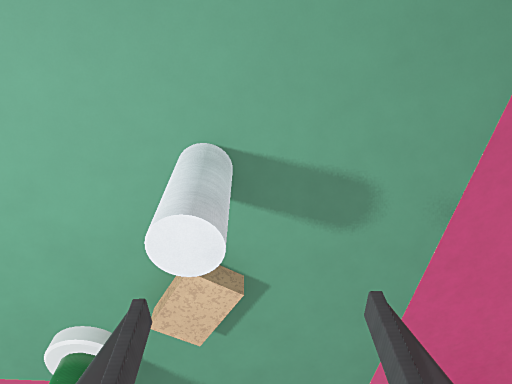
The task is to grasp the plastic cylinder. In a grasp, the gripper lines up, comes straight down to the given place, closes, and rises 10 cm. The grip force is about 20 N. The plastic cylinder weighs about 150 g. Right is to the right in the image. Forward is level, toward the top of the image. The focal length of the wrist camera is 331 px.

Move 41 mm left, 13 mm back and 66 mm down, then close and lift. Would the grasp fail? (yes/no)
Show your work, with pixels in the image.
Open fingertips: [112, 235] and [259, 230]
Their height above the table: 89 mm
Way in: clear.
The fingers overlap it by 10 mm from their tips.
Width at the pads: 45 mm
Once gripped, the pads press on it head-on.
Weight: about 150 g
Center of mass: [197, 200], 3 mm horizontally from the middle of where it's gripped
The pads can hold that.
Answer: no

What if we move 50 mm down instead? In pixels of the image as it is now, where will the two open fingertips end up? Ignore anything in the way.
[173, 233] and [337, 228]

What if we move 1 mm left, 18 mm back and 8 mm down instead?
[159, 321] and [351, 315]

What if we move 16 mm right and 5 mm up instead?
[187, 319] and [410, 312]

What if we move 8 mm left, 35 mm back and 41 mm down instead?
[164, 292] and [318, 287]

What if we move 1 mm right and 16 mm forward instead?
[145, 282] and [375, 275]

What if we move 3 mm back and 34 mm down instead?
[168, 259] and [344, 253]

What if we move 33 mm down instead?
[167, 255] and [345, 249]

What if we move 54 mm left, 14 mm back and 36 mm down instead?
[66, 273] and [235, 268]
